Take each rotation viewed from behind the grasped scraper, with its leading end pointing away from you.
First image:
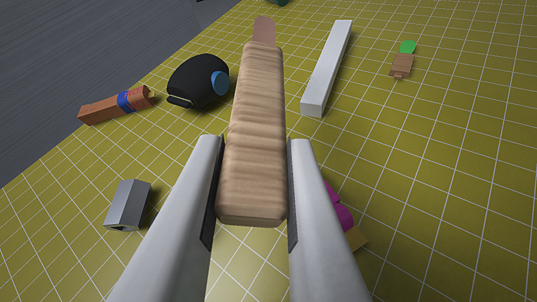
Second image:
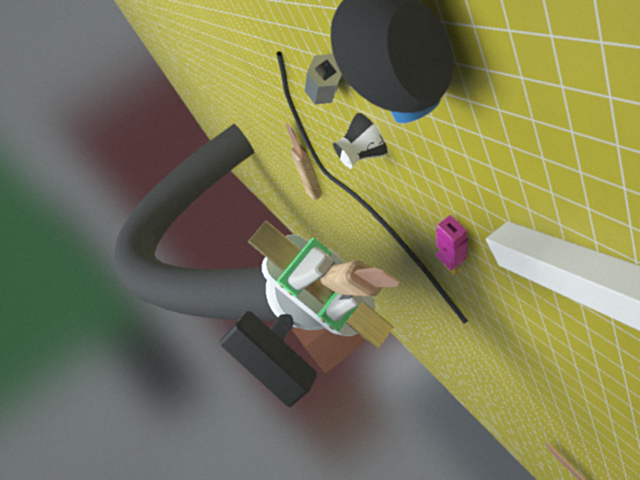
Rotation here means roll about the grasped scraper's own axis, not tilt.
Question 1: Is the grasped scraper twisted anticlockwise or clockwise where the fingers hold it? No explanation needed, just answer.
Clockwise
